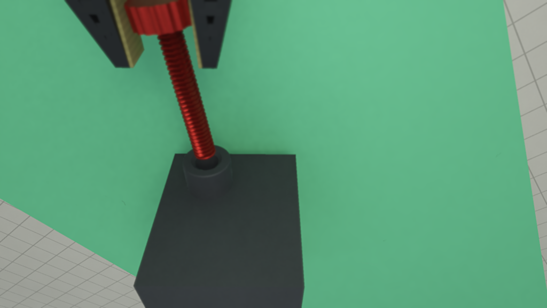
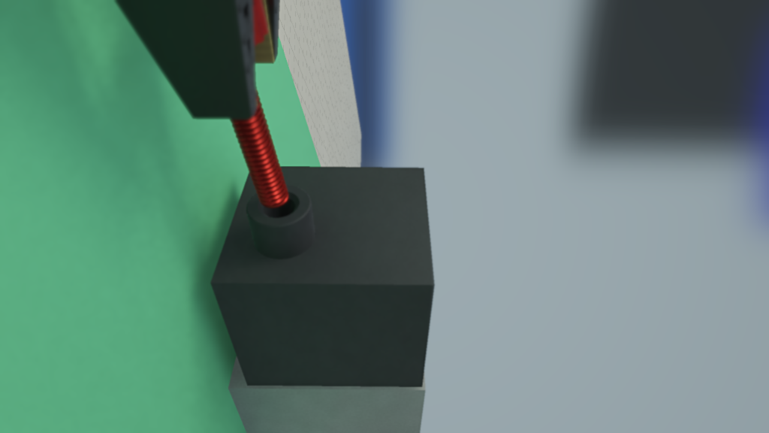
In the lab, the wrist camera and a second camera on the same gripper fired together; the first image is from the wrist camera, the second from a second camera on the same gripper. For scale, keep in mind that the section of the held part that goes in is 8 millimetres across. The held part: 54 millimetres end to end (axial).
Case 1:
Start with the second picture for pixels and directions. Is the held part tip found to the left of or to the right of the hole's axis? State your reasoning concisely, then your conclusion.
Tip at [274, 198], hole at [278, 204]
Gap along the axis ≈ 2.2 mm
Pushed straight in, it lands at [275, 204]
Its miss has a component of 3.1 px left
Scale that way ≈ 3.72 px/mm
Offset = 3.1 / 3.72 = 0.8 mm
Answer: left
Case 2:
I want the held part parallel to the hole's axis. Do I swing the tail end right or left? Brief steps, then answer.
Tip at [274, 198]
20 mm back along its center line: [255, 141]
If it were straight, that would be at [262, 135]
The difference has a component of 8.0 px left
At about 4.23 px/mm, that's 8.0 / 4.23 = 1.9 mm
Its tail end leans asin(1.9 / 20) = 5° that way, so its tip points right
Answer: right
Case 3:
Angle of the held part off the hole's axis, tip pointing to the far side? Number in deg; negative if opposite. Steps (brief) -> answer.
If it were straight, the held part would be seen about 51° from end-on
It's seen about 46° from end-on
Its tail end leans 51 - 46 = 5° to the near side, so its tip points to the far side
Answer: 5
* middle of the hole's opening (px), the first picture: [206, 159]
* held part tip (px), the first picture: [205, 153]
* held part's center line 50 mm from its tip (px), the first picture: [164, 13]
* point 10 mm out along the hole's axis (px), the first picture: [203, 138]
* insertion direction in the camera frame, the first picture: [-0.01, 0.74, 0.67]
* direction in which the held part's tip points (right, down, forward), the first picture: [0.11, 0.78, 0.62]
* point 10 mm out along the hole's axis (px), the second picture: [273, 175]
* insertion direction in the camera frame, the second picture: [-0.01, 0.74, 0.67]
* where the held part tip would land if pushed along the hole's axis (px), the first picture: [206, 157]
